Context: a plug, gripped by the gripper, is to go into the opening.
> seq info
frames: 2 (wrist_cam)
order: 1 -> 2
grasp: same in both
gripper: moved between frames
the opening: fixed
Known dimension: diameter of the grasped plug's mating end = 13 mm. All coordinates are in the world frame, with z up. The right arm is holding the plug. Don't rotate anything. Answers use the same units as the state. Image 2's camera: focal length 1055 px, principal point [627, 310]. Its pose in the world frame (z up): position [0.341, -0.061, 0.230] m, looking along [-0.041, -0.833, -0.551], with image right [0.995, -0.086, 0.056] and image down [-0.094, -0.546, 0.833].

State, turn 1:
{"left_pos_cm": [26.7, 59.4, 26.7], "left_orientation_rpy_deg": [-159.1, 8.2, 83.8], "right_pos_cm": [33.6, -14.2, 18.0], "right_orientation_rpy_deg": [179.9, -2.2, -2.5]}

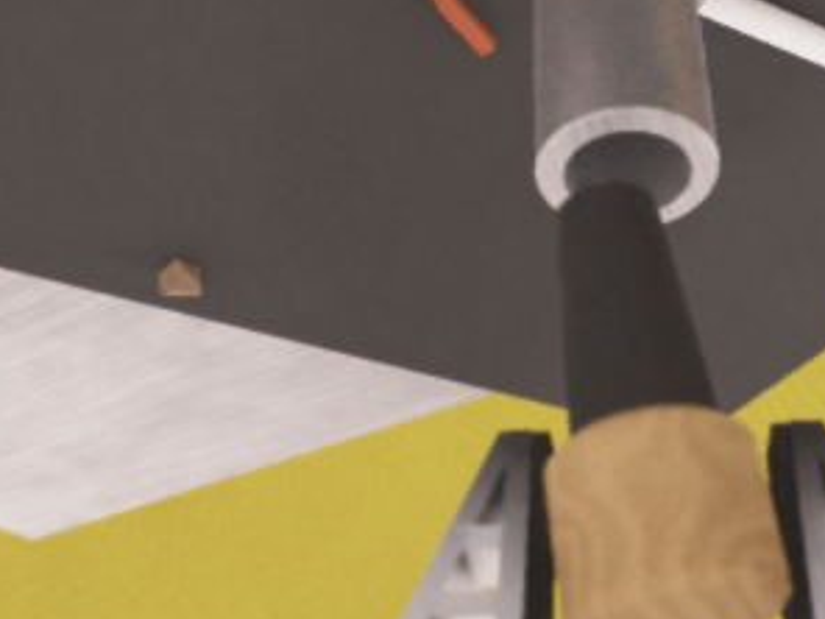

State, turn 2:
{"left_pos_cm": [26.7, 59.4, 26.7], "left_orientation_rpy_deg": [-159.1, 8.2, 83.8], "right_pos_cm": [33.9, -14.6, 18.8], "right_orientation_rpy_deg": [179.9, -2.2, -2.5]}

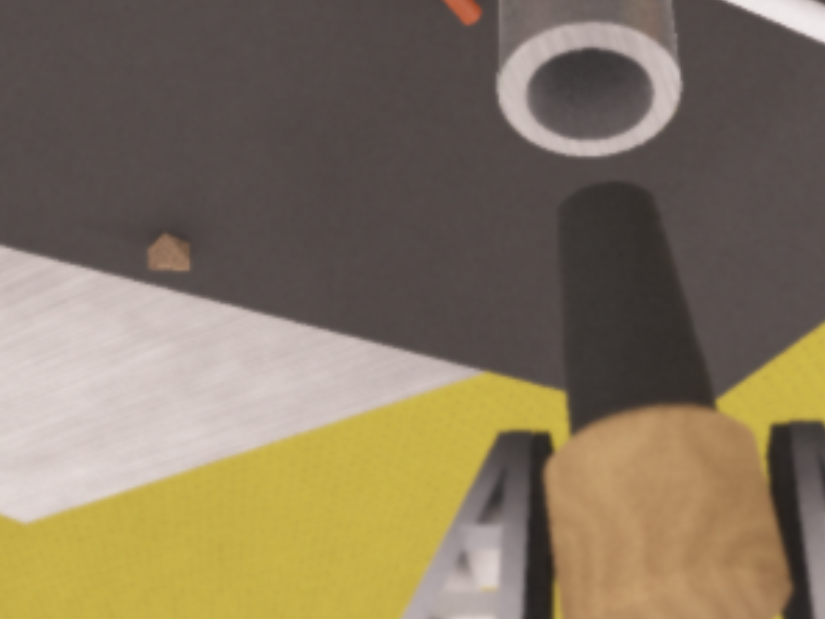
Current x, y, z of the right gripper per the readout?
[33.9, -14.6, 18.8]

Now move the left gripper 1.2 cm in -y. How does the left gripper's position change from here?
[0.0, -1.2, 0.0]

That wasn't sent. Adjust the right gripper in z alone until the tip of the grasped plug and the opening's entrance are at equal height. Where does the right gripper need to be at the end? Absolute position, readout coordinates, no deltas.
[33.9, -14.6, 17.2]
